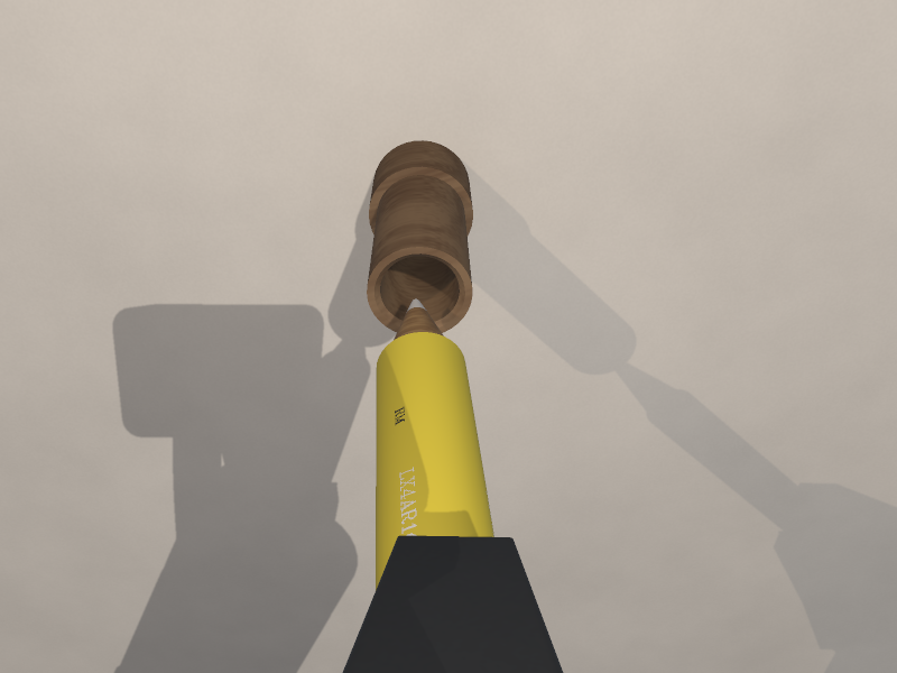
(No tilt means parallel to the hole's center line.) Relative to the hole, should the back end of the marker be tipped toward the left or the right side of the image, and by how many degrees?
Toward the left side, 3 degrees
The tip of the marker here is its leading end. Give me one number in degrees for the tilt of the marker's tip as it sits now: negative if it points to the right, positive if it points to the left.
+3°
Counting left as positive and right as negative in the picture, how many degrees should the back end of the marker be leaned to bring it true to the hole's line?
3°
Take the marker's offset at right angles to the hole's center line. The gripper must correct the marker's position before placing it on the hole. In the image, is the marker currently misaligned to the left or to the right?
To the left
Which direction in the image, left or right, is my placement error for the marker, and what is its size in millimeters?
Left, 0.8 mm
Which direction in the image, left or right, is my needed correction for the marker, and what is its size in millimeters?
Right, 0.8 mm
